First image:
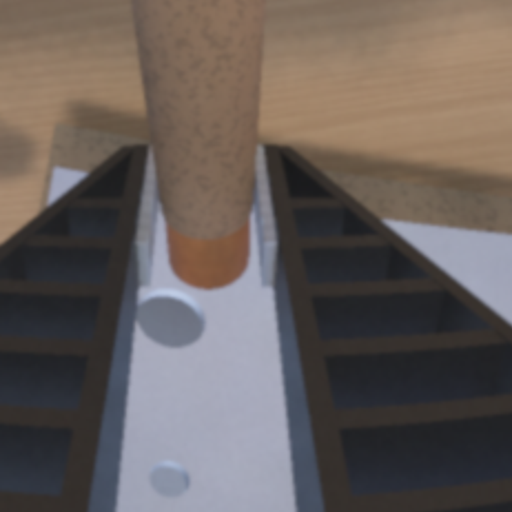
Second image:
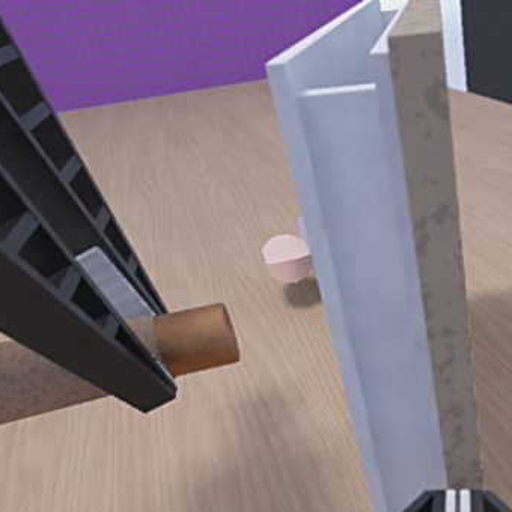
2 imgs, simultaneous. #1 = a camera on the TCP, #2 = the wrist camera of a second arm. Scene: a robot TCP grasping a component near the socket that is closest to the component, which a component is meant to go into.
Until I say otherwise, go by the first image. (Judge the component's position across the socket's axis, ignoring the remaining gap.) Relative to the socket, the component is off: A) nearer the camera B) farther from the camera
A

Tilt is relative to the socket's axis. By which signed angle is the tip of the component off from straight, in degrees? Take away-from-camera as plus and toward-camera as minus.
+5°

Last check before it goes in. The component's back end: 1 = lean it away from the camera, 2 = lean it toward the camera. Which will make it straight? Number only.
1

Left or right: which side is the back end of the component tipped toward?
Left

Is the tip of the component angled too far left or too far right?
Too far right

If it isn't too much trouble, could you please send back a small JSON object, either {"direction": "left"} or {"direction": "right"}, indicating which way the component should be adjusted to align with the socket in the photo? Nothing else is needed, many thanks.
{"direction": "left"}
